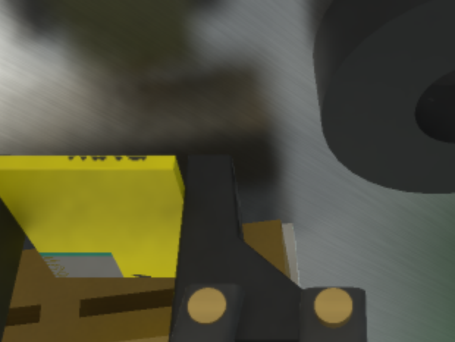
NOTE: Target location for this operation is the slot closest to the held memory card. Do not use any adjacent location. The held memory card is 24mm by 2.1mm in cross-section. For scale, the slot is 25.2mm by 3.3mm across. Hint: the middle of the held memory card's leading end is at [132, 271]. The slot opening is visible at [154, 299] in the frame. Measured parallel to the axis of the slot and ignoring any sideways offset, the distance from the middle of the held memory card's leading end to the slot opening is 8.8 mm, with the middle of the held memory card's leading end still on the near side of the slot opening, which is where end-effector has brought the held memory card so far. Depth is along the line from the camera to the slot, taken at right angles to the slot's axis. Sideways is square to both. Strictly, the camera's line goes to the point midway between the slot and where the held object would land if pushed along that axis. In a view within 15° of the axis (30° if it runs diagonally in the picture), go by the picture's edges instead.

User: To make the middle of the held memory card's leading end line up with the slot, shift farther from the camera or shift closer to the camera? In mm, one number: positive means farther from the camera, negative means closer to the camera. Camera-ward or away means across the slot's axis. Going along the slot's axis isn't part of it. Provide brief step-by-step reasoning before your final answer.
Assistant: Leading end at [132, 271], slot at [154, 299]
Gap along the axis ≈ 8.8 mm
Pushed straight in, it lands at [145, 296]
Its miss has a component of 6.7 px farther from the camera
Scale that way ≈ 5.12 px/mm
Offset = 6.7 / 5.12 = 1.3 mm
So: -1.3

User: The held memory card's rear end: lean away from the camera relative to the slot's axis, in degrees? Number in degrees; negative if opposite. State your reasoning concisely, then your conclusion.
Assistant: Leading end at [132, 271]
30 mm back along its center line: [82, 170]
If it were straight, that would be at [74, 161]
The difference has a component of 11.7 px closer to the camera
At about 6.01 px/mm, that's 11.7 / 6.01 = 1.9 mm
Its rear end leans asin(1.9 / 30) = 4° that way, so its leading end points farther from the camera
So: -4

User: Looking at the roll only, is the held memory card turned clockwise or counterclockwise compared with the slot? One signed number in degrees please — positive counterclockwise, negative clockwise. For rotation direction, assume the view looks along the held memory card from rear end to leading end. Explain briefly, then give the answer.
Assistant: Across its leading end, its midline runs from [57, 271] to [207, 271]
Matched to the slot, that would run from [56, 279] to [208, 264]
So it's rolled about 7° clockwise
So: -7
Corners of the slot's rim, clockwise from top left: [80, 299], [228, 281], [229, 299], [78, 317]
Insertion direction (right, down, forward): [0.04, 0.56, 0.83]
